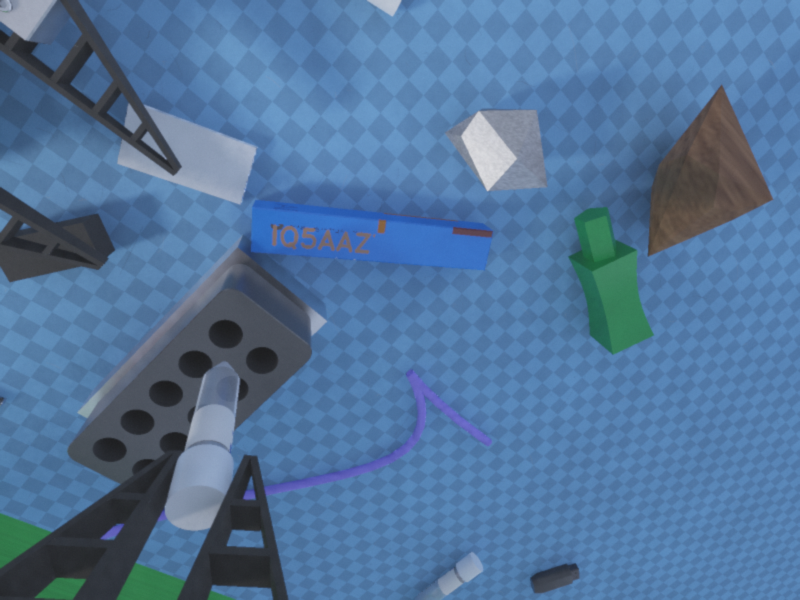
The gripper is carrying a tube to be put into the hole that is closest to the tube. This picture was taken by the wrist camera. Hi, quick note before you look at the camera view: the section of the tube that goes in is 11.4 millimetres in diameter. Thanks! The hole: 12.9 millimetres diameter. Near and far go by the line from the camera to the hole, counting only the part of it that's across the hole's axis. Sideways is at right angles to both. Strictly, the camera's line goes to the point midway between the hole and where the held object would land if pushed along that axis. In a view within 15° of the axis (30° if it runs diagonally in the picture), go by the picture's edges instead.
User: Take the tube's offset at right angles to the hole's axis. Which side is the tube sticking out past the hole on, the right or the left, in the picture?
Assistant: right

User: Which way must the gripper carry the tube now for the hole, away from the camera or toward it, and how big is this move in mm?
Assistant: Away from the camera, 2.2 mm.

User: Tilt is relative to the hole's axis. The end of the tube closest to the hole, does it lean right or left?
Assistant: It leans left.

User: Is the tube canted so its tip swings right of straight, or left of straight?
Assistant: Left

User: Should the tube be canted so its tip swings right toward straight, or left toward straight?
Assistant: Right
